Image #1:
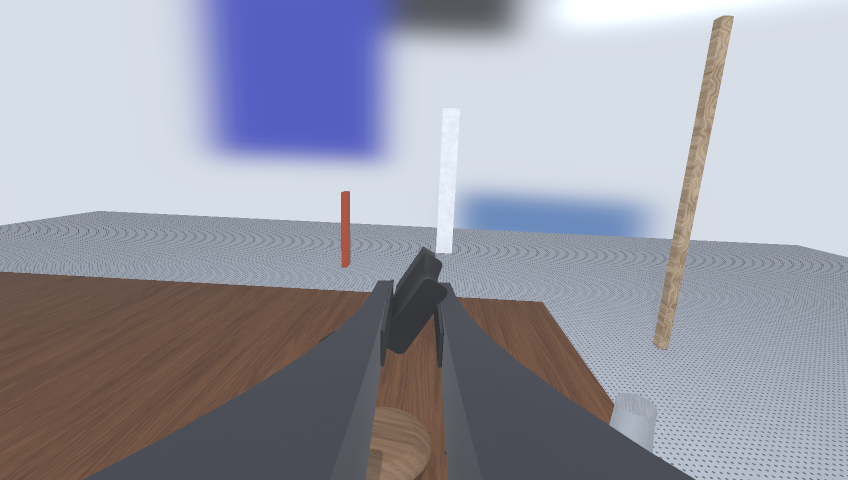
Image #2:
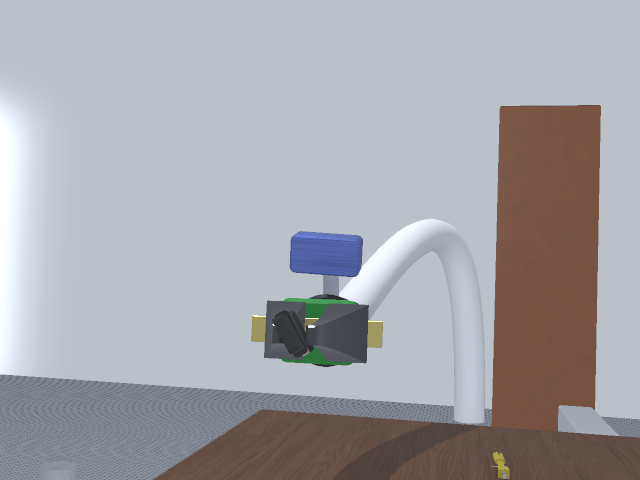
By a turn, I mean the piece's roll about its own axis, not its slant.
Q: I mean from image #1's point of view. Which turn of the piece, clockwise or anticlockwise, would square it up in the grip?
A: Anticlockwise
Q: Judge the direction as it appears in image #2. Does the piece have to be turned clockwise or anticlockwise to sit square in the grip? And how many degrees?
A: Clockwise, 31°
